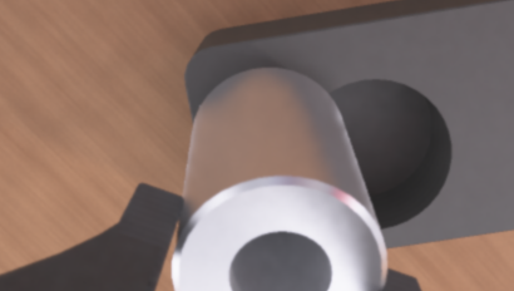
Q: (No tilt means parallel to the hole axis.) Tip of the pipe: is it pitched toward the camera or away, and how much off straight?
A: Toward, 8°
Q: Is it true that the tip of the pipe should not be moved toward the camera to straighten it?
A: Yes
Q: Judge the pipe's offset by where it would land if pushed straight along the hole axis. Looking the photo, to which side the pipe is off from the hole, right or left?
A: Left
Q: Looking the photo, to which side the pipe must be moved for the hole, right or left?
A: Right
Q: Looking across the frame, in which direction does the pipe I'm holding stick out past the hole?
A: To the left.
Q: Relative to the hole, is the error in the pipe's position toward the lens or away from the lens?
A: Toward the lens
